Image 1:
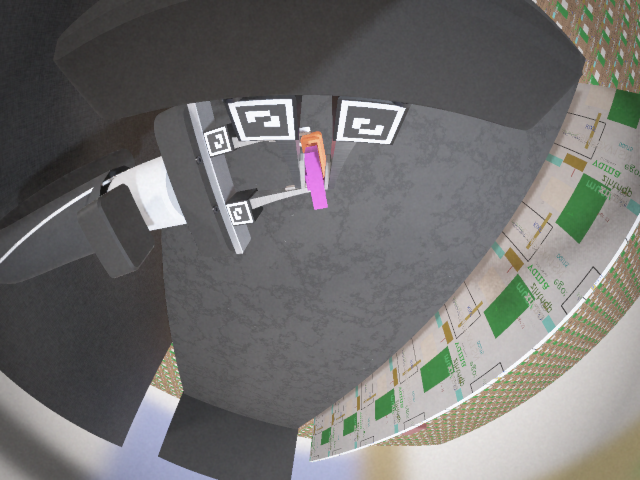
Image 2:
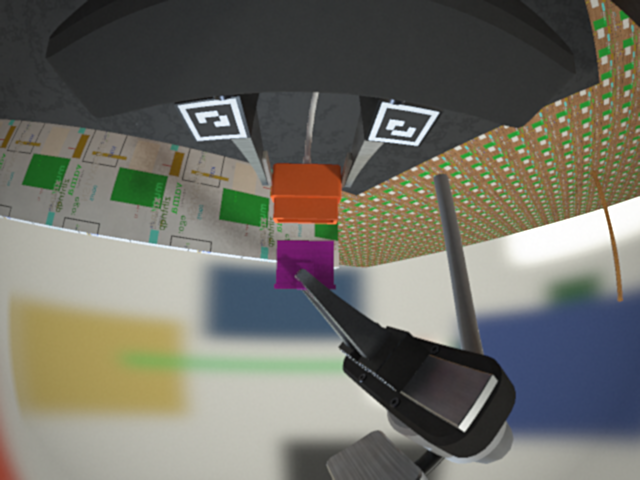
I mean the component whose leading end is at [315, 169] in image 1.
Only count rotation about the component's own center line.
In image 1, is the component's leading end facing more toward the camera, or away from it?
Away
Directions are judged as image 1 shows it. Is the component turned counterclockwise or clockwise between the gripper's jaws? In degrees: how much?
11.8° counterclockwise
